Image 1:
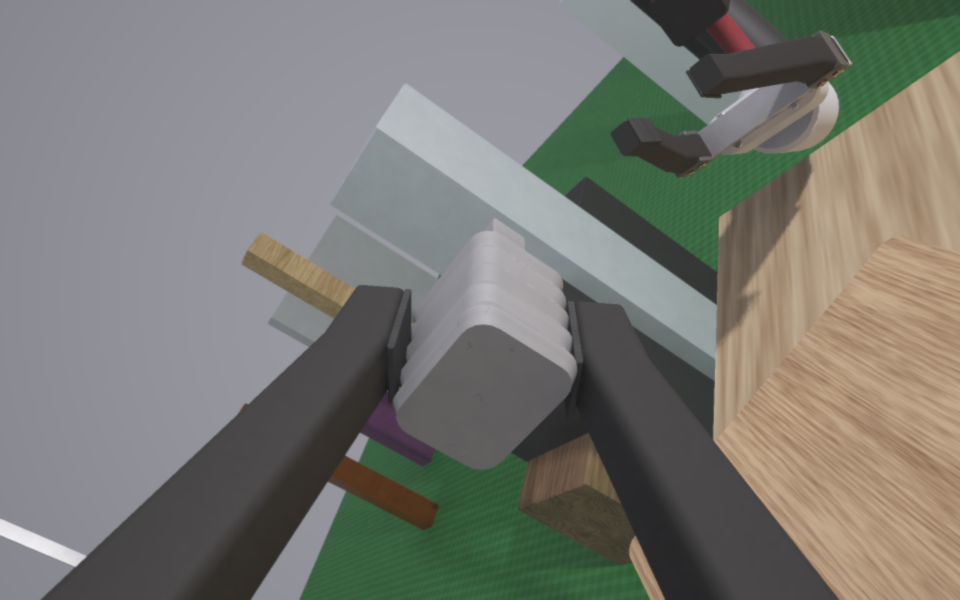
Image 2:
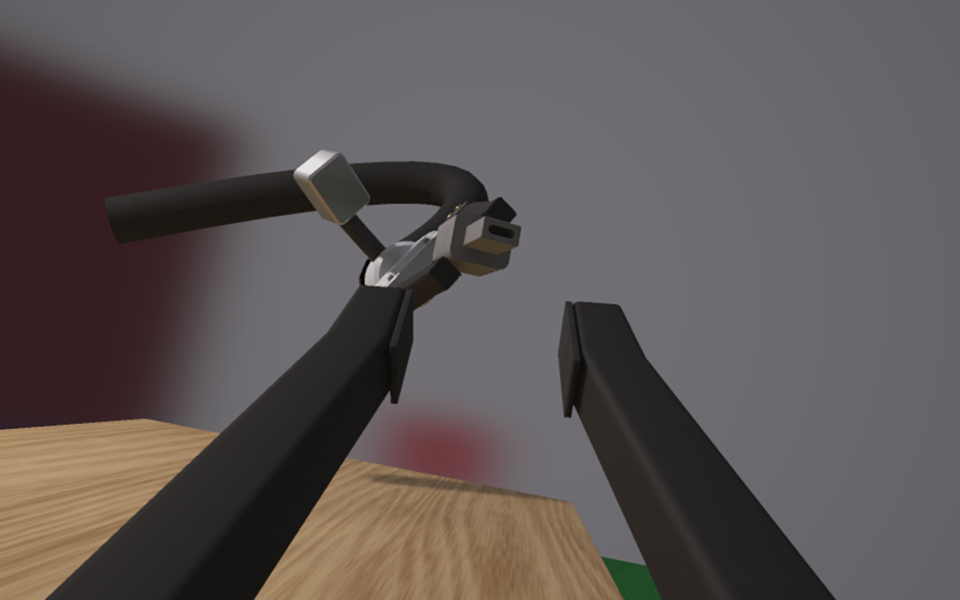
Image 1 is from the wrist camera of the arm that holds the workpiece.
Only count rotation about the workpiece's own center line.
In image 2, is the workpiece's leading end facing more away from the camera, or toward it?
toward
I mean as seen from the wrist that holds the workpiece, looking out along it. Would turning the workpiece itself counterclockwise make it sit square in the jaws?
yes
